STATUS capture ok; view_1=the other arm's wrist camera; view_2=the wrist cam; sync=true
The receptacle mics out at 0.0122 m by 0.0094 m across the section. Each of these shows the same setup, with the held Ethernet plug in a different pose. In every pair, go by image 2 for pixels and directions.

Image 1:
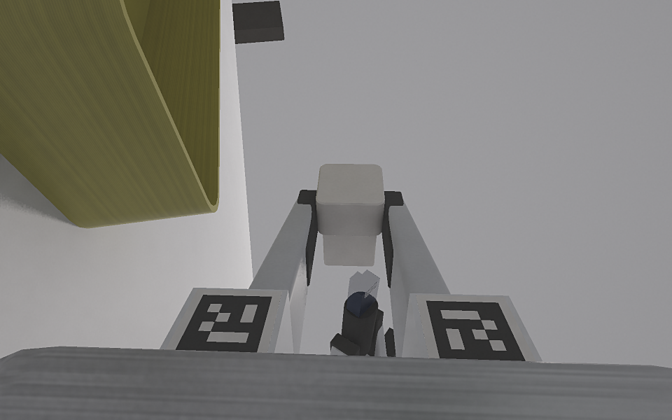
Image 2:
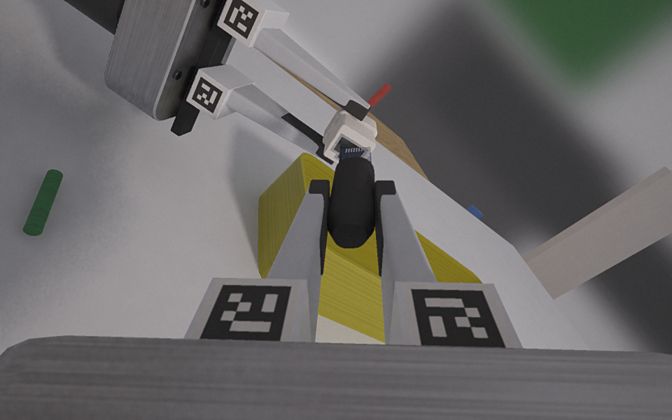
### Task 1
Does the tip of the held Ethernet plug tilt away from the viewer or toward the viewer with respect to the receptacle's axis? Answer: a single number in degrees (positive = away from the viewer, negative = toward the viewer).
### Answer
-2.2

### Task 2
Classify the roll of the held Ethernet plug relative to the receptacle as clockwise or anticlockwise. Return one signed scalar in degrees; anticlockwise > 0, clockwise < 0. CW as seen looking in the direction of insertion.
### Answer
38.9

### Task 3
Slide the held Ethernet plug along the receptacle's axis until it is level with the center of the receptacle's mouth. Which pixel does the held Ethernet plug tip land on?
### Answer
(356, 138)

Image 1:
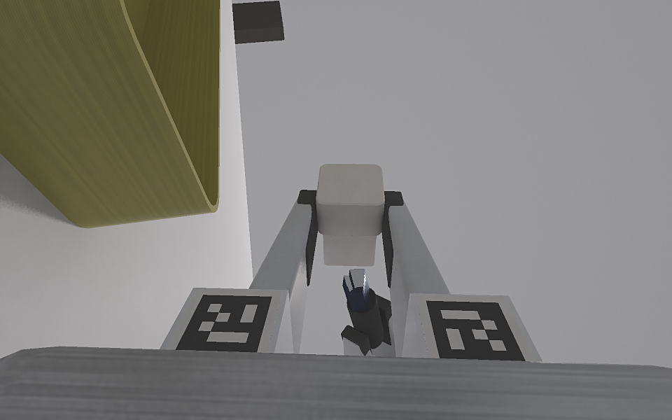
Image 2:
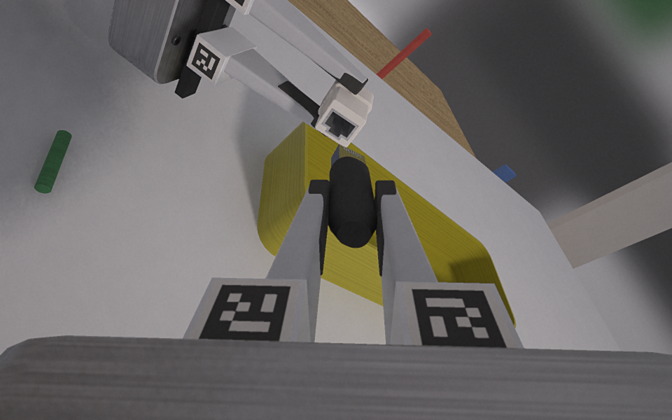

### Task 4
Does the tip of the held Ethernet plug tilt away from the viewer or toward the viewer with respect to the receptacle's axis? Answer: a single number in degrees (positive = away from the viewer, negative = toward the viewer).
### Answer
8.6

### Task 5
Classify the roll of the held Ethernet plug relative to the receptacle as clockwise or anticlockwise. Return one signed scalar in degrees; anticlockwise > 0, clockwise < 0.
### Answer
5.4

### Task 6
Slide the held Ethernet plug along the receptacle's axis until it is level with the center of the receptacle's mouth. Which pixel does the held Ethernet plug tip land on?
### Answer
(354, 127)

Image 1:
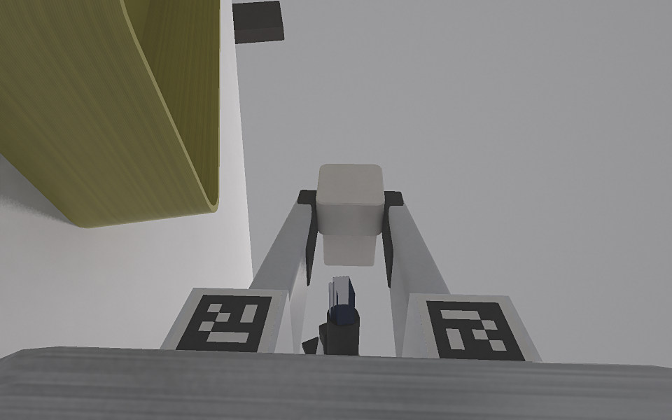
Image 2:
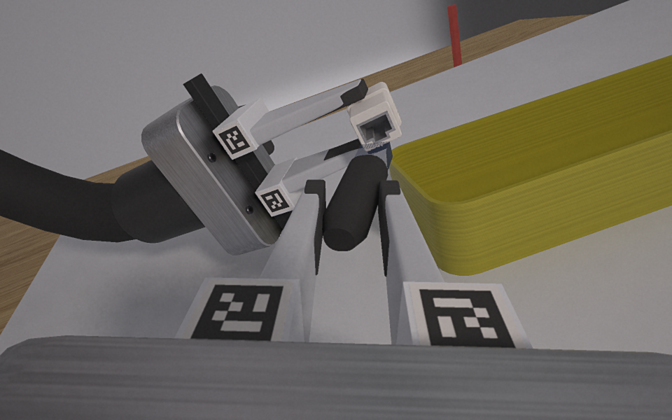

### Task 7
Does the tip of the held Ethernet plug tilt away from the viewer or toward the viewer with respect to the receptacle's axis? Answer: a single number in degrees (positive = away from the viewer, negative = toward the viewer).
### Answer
-4.8

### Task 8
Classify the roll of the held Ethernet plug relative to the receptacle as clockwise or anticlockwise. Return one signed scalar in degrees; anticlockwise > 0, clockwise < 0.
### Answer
-12.4

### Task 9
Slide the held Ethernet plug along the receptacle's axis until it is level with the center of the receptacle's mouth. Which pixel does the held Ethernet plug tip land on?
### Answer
(374, 133)
